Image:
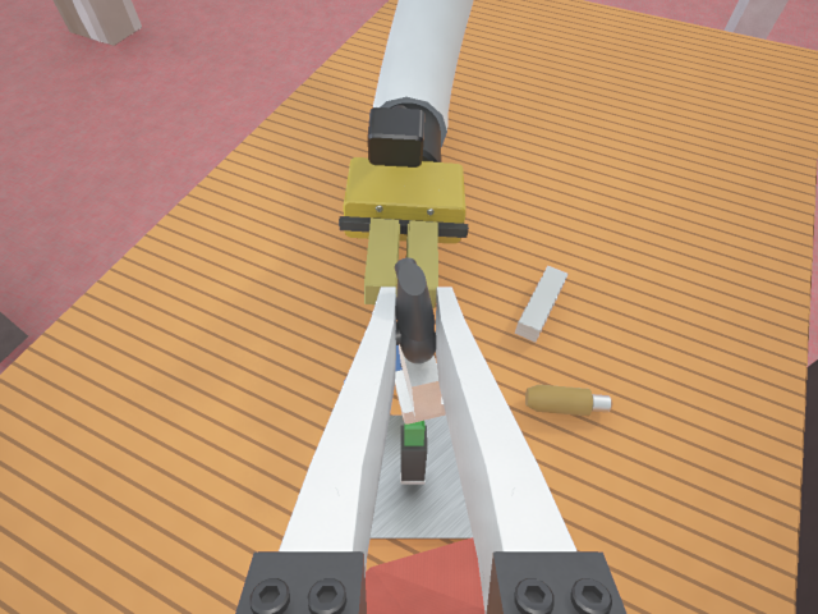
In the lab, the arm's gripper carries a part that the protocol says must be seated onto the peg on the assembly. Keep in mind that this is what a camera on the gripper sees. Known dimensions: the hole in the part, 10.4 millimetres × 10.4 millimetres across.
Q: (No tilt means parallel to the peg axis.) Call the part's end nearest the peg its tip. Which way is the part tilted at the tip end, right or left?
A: Right
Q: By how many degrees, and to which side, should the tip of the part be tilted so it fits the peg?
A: 3.4° to the left
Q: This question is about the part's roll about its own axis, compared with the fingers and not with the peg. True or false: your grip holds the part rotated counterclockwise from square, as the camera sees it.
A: True
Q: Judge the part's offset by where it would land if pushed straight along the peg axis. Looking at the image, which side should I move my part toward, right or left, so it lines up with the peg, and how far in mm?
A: Left, 3 mm
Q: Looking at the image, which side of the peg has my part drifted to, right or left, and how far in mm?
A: Right, 3 mm
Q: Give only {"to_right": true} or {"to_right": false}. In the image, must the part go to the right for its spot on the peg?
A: {"to_right": false}
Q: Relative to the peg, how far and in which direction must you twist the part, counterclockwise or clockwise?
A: Twist it 12.9° clockwise.
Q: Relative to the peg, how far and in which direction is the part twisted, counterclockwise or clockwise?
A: It's twisted 12.9° counterclockwise.
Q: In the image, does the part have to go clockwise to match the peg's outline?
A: Yes.
